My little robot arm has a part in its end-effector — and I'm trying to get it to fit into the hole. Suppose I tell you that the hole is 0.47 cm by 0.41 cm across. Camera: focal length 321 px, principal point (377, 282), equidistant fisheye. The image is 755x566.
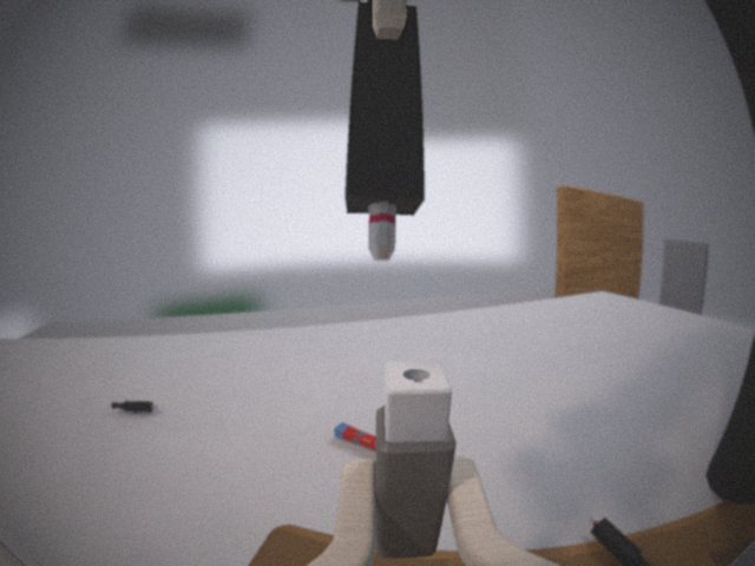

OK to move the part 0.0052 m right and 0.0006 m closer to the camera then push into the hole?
No. Tilt the part's rear end 12° closer to the camera, pivoting on its tip. Roll it 4° clockwise, as seen from its rear end. Then make that move, and slide it straight in.
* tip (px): (381, 260)
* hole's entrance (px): (416, 374)
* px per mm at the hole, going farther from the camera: 2.9
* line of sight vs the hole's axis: 64°
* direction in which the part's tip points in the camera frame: [-0.02, 1.00, -0.04]
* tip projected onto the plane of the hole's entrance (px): (381, 372)
